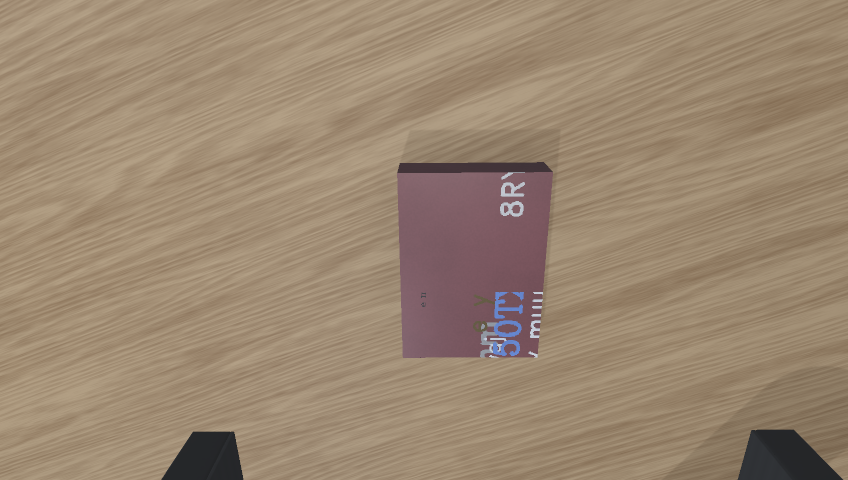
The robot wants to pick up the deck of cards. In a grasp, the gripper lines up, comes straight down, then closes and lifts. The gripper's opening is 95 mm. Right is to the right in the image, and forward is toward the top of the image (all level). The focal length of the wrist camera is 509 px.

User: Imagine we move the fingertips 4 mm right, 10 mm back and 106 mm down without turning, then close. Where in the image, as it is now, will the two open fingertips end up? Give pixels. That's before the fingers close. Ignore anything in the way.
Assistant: (348, 270) and (592, 268)

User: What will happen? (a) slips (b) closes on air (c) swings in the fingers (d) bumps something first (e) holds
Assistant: b

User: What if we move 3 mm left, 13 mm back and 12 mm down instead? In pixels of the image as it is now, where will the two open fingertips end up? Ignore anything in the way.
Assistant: (255, 462) and (685, 461)

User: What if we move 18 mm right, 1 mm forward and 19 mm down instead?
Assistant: (348, 392) and (776, 391)

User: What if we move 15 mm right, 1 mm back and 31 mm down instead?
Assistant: (345, 368) and (730, 366)

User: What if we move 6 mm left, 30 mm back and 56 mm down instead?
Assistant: (294, 396) and (598, 394)

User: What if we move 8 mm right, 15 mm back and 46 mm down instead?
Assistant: (331, 376) and (666, 374)

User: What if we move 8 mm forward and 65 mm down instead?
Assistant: (311, 274) and (626, 271)
